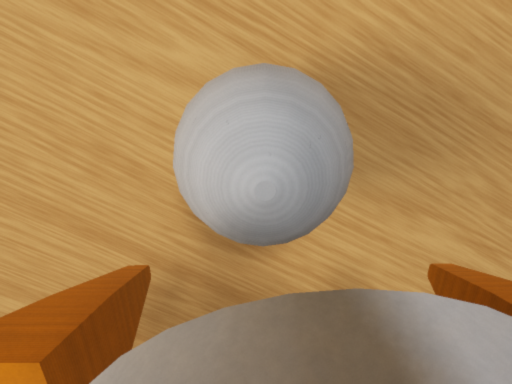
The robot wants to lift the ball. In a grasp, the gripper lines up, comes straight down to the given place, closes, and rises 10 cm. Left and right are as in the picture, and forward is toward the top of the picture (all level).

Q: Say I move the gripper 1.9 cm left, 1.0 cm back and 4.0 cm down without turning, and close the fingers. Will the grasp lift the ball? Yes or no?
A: No
